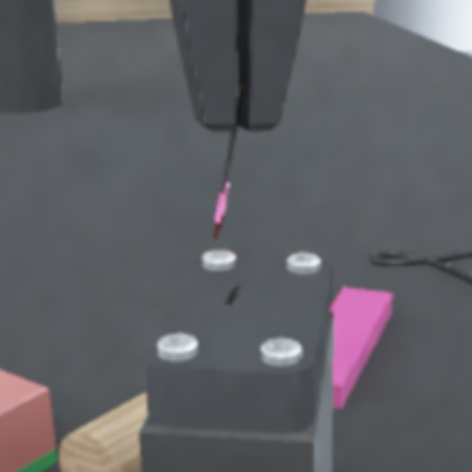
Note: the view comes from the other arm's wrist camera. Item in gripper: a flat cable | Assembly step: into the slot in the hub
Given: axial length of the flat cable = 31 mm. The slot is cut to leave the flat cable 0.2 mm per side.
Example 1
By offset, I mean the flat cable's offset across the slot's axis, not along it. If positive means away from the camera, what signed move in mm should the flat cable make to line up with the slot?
-28.2 mm
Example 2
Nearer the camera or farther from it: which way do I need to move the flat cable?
Nearer the camera.
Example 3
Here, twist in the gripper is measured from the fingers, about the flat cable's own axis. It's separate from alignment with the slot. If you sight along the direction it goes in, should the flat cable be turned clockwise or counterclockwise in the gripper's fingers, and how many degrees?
Counterclockwise, 18 degrees
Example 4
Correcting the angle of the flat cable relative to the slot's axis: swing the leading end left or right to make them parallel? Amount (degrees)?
Right, 11 deg
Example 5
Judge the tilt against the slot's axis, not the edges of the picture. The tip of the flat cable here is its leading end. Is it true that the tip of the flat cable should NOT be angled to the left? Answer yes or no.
yes
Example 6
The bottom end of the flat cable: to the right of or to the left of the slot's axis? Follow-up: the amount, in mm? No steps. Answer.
Left, 2.6 mm
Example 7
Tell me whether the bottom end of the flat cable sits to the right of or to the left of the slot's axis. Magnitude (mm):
Left, 2.6 mm
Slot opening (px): (232, 294)
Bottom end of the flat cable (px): (217, 232)
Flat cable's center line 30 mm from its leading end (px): (240, 91)
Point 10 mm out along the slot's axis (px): (231, 243)
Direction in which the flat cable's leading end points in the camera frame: [-0.18, 0.88, 0.44]
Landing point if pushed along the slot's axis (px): (217, 242)
